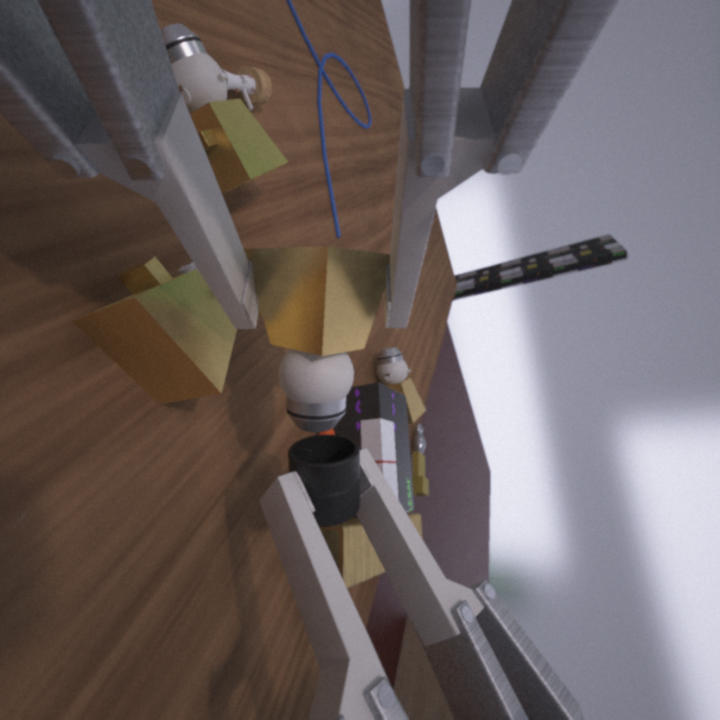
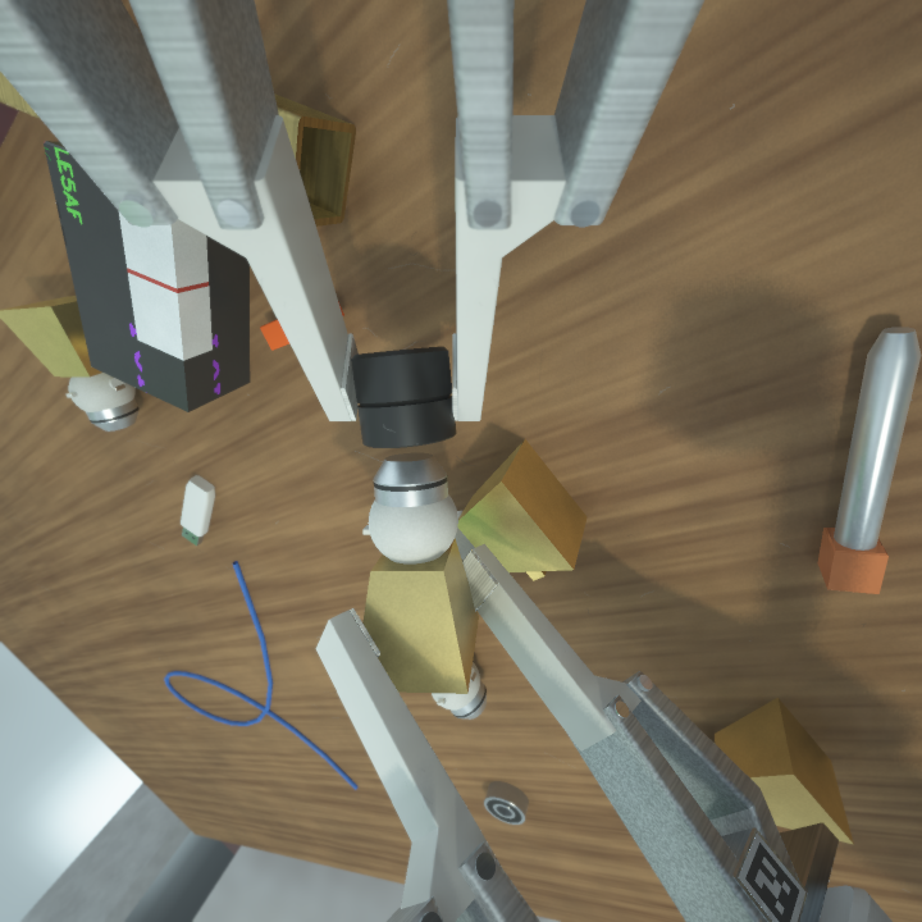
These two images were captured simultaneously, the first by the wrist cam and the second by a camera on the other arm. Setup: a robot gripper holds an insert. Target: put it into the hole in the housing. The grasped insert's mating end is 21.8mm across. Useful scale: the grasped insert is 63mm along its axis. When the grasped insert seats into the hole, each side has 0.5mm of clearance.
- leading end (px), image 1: (315, 424)
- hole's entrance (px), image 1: (324, 448)
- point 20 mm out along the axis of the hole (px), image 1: (322, 396)
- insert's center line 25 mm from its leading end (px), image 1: (317, 359)
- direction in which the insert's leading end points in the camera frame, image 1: [-0.04, 0.98, 0.21]
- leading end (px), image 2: (409, 457)
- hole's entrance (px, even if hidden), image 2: (410, 438)
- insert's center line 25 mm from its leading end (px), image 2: (415, 537)
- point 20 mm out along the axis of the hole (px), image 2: (418, 507)
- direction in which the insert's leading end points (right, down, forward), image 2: [-0.05, -0.98, -0.19]
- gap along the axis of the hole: 6.6 mm
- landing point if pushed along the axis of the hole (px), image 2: (406, 435)
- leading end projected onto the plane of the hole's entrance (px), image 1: (316, 441)

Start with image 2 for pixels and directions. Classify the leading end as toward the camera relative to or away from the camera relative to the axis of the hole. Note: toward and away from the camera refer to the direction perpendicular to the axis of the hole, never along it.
away

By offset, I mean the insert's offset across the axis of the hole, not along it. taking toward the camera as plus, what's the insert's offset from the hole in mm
-7.2 mm

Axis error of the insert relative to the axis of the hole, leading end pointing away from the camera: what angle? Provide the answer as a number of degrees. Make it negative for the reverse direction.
1

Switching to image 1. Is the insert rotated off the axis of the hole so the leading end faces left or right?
left
